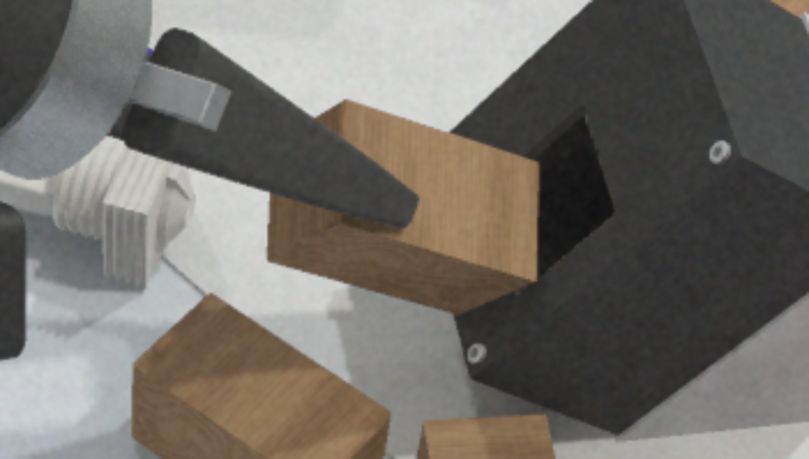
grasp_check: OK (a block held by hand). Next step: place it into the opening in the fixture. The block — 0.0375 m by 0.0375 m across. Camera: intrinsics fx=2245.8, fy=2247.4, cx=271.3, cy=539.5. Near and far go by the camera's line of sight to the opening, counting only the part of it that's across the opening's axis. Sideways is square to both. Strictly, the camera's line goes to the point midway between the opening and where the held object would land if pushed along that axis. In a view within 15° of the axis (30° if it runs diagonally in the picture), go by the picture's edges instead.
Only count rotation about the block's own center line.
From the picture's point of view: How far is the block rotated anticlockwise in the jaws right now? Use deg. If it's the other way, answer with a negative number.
29
